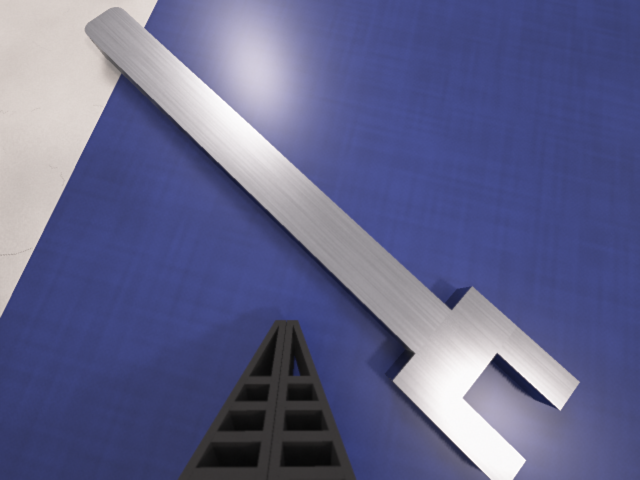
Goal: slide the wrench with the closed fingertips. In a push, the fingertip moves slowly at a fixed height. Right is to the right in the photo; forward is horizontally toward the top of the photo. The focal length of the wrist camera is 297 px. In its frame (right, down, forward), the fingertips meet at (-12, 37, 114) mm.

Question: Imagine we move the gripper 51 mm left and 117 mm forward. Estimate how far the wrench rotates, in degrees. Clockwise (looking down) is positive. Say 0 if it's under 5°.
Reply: 9
